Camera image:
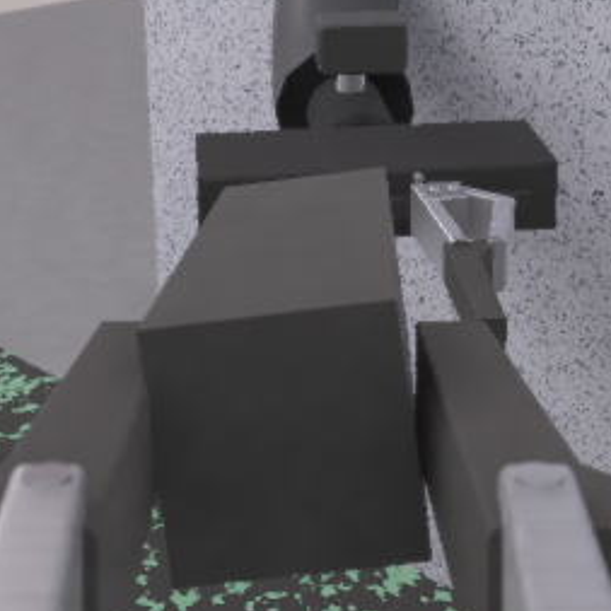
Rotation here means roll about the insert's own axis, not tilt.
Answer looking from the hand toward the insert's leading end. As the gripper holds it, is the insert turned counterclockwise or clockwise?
Counterclockwise
